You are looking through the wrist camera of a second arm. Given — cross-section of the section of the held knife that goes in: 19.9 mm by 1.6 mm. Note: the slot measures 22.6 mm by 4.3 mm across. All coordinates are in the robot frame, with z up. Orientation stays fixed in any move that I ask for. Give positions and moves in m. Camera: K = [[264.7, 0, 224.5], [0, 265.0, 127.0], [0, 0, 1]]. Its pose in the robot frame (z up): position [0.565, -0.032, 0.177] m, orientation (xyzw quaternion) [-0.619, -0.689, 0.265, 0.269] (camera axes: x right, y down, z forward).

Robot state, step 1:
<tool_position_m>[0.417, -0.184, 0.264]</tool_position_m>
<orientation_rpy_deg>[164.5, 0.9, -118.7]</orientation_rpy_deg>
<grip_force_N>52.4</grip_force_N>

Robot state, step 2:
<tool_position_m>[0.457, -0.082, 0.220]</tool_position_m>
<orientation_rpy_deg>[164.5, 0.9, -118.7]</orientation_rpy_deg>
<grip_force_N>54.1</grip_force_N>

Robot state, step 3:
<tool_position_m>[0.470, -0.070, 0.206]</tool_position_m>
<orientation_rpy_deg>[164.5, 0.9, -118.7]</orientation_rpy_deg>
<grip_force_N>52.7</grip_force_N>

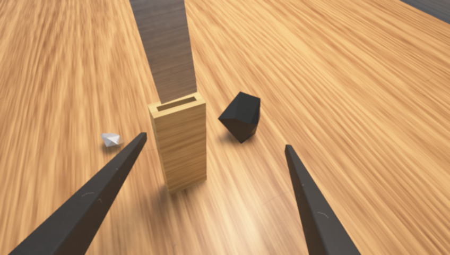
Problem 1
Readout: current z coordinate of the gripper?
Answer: 0.206 m
